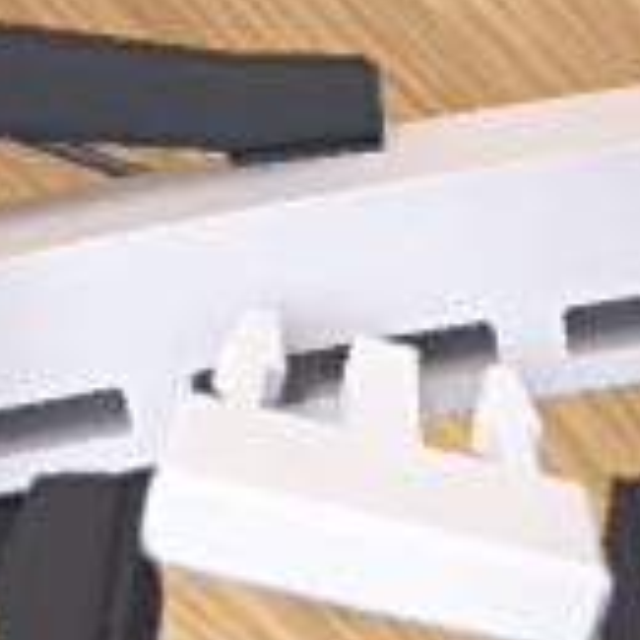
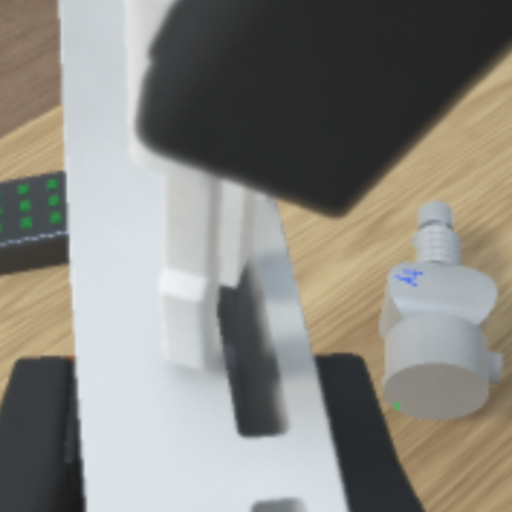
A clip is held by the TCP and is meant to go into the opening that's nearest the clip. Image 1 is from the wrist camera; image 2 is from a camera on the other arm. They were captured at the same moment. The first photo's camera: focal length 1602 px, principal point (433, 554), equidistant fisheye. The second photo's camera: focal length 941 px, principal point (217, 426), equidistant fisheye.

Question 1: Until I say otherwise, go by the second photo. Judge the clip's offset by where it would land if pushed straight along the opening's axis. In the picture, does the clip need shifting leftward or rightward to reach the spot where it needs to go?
It needs shifting rightward.

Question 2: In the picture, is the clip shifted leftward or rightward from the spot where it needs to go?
It's shifted leftward.

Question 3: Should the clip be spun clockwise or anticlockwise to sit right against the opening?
anticlockwise

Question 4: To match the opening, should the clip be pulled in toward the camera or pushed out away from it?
Pulled in

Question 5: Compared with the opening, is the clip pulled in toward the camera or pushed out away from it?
Pushed out

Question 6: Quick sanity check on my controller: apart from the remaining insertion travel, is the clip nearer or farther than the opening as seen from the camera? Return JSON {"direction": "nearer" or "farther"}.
{"direction": "farther"}

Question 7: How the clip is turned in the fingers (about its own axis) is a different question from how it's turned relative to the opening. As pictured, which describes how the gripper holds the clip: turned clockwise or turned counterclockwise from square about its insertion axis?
It's held turned clockwise from square.

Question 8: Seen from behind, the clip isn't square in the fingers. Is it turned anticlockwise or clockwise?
clockwise

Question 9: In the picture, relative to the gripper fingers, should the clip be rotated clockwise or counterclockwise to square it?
It should be rotated counterclockwise.
